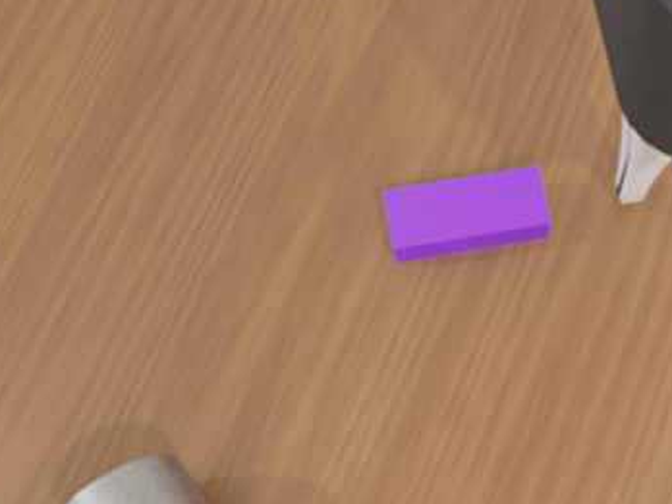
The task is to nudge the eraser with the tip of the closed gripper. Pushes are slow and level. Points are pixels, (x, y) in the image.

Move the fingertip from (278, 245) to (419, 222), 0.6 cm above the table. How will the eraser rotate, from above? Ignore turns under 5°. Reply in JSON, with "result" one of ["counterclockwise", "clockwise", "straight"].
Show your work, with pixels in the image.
In the image, it goes mostly right.
The center of mass is at (467, 214).
The push's line passes through the center of mass.
Pushing right, through the center of mass, slides it with almost no turn.
Answer: {"result": "straight"}
